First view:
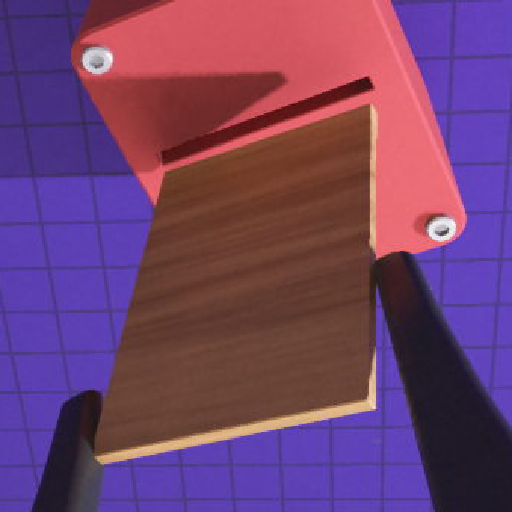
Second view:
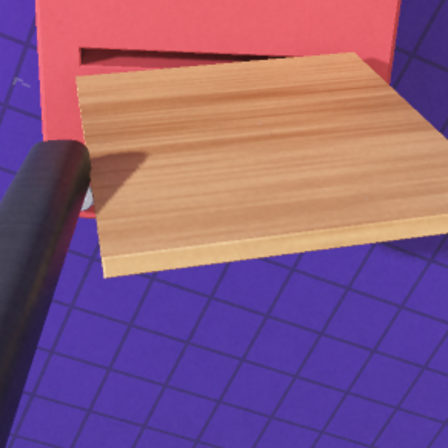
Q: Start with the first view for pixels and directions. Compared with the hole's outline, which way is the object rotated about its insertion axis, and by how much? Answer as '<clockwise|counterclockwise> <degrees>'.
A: counterclockwise 4.5
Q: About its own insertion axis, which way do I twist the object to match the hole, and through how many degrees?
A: Clockwise, through 4.5 degrees.
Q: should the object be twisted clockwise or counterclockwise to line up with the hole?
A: clockwise
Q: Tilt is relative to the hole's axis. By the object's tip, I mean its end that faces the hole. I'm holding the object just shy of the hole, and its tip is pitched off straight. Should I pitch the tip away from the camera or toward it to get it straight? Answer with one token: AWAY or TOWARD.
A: AWAY
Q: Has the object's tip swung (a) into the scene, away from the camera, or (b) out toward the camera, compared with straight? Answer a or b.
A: b
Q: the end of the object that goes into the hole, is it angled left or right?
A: right
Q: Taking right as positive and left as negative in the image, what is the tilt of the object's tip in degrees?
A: 5.6°
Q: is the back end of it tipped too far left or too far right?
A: left
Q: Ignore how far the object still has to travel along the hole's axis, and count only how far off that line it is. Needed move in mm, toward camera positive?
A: 0.9 mm
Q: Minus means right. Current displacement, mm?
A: -0.7 mm
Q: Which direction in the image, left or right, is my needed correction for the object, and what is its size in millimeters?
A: Left, 0.7 mm
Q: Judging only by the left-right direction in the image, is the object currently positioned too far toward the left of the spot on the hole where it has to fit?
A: No
